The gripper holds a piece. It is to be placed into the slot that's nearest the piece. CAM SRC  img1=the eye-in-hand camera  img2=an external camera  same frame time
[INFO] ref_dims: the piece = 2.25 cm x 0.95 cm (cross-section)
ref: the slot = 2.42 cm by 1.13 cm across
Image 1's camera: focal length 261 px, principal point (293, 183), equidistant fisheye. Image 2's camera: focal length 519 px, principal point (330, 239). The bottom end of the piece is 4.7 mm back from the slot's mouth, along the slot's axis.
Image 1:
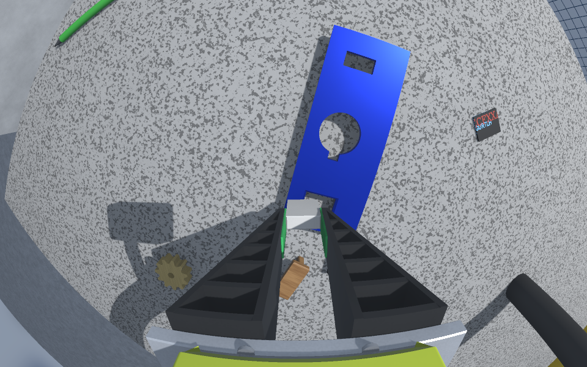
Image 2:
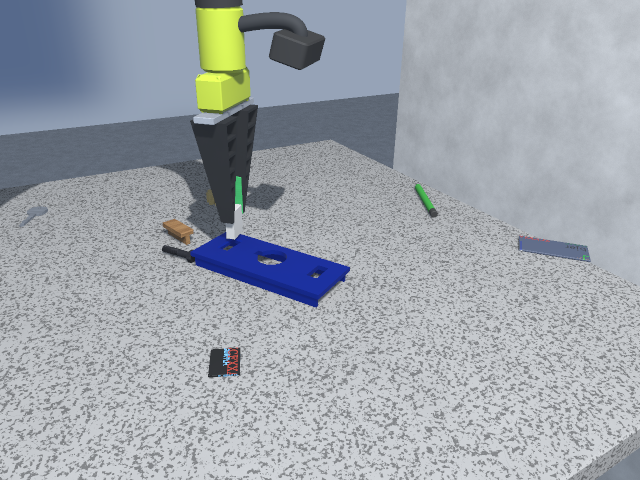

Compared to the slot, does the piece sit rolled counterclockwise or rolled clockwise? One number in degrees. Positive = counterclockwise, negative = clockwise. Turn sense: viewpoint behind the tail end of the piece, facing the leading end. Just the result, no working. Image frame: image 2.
16
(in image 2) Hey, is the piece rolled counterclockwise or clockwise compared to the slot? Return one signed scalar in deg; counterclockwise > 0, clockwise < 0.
16
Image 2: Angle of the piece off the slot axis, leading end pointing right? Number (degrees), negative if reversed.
0
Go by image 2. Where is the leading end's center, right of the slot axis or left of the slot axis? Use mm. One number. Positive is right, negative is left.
5.7
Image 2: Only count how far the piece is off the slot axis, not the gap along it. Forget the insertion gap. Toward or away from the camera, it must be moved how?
Toward the camera
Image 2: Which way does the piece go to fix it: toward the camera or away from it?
Toward the camera, 11.9 mm.
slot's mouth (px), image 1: (319, 202)
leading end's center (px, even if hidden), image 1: (302, 205)
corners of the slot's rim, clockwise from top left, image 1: (306, 192), (336, 199), (332, 212), (302, 205)
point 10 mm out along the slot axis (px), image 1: (320, 207)
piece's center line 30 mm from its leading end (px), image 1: (303, 221)
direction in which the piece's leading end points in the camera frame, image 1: [0.02, -0.27, 0.96]
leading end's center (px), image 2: (234, 235)
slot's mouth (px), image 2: (230, 244)
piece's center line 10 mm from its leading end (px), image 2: (234, 226)
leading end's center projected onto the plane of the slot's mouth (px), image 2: (235, 238)
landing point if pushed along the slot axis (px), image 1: (302, 202)
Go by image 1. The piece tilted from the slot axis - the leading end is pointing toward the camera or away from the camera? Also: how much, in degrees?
0°
